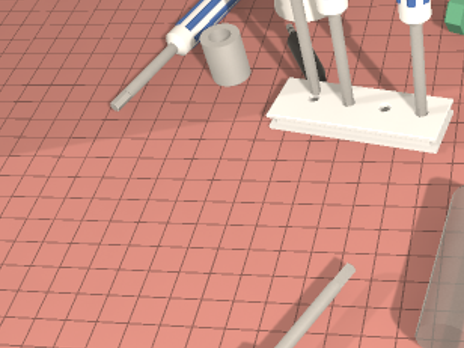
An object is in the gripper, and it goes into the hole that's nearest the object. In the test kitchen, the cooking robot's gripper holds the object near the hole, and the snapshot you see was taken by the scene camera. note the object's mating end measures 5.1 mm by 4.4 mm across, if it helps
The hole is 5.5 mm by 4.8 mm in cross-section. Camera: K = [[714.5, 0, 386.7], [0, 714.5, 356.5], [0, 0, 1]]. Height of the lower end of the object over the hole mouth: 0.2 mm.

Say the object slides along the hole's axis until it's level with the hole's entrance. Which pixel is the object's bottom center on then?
(315, 92)

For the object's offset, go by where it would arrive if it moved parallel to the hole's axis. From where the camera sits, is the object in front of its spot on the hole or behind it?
behind

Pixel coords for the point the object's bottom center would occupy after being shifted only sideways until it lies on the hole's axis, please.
(313, 97)

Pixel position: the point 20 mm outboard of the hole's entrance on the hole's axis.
(305, 58)

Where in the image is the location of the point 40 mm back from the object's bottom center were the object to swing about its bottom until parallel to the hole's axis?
(298, 9)

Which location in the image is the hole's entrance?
(313, 97)

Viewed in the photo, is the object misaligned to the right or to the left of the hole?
Right

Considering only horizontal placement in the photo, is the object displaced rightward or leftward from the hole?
It's displaced rightward.

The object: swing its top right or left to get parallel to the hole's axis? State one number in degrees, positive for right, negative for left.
0

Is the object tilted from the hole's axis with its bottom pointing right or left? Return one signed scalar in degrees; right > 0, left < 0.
0

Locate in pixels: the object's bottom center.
(315, 92)

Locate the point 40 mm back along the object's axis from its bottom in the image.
(298, 10)

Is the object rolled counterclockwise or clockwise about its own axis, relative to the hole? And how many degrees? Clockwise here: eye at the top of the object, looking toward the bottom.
Unclear from this view: probably between 22° clockwise and 29° counterclockwise. A closer look or another angle would help.
